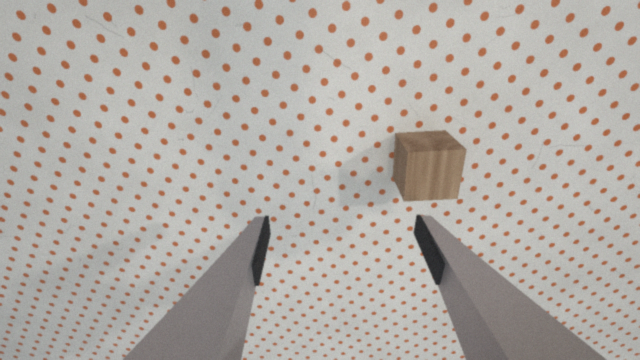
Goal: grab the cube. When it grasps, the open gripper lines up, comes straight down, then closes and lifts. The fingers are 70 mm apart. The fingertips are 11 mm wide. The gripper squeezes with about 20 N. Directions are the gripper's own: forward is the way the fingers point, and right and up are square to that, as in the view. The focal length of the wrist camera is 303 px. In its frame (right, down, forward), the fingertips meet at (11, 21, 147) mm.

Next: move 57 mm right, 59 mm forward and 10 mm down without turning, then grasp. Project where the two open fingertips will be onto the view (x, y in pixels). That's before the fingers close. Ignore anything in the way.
(368, 182) and (473, 181)

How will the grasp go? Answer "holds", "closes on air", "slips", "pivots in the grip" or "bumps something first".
holds

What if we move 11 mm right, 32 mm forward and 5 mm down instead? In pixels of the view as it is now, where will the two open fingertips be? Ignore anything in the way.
(298, 198) and (418, 197)

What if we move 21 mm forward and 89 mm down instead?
(285, 310) and (388, 309)
